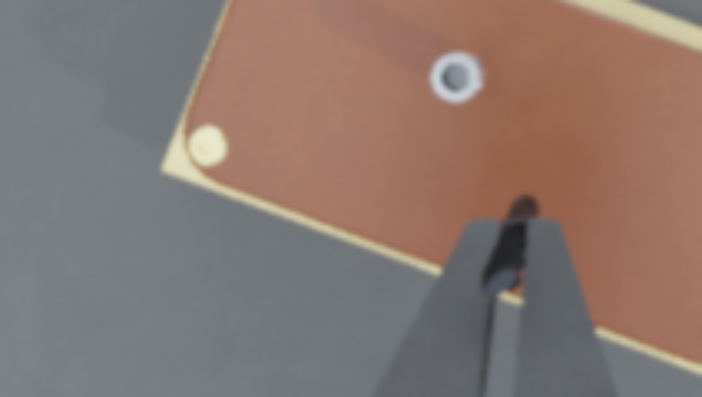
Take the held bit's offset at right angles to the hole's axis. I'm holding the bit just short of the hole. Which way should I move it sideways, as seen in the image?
Left.

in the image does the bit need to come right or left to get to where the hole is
left

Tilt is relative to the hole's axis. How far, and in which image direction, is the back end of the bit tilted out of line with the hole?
2° to the left

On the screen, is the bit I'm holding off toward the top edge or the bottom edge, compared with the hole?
bottom
